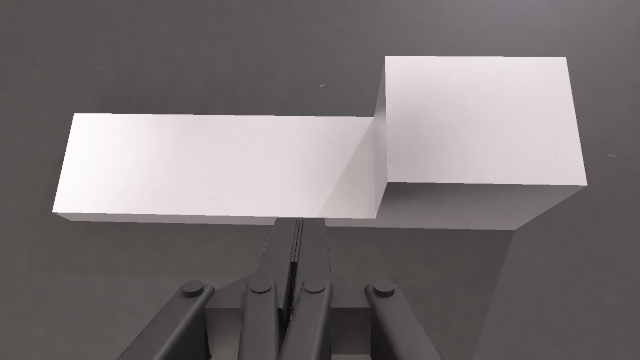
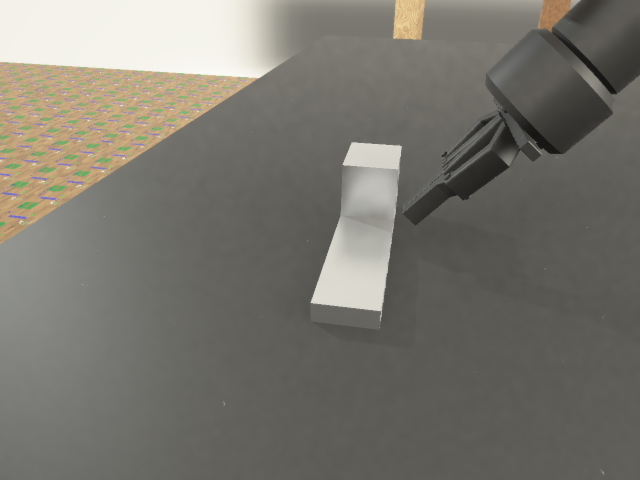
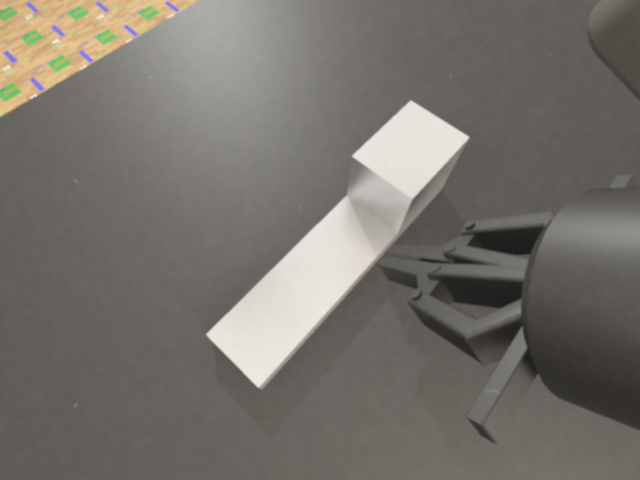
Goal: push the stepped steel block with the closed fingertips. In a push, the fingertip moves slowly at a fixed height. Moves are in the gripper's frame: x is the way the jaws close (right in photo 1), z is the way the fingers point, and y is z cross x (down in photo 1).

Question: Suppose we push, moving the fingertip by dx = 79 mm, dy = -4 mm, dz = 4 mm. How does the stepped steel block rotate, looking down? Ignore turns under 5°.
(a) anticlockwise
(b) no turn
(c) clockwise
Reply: b
